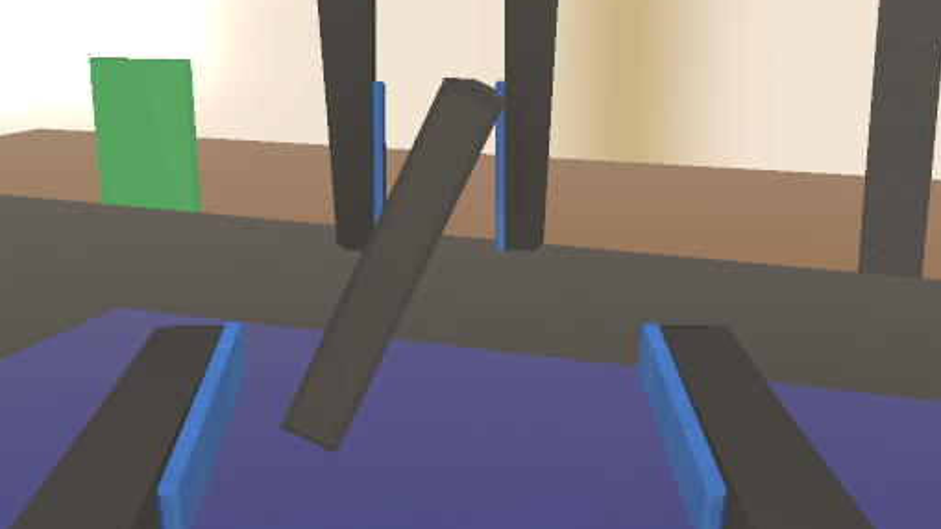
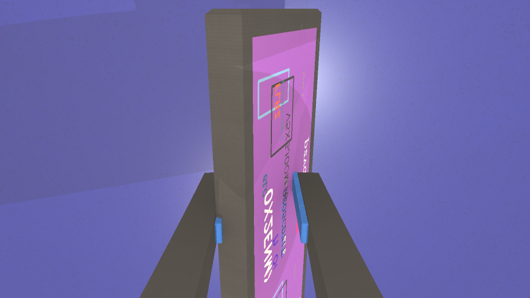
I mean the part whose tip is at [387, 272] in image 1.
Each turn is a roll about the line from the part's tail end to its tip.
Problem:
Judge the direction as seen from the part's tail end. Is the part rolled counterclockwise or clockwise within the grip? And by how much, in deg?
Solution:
counterclockwise, 25.9°
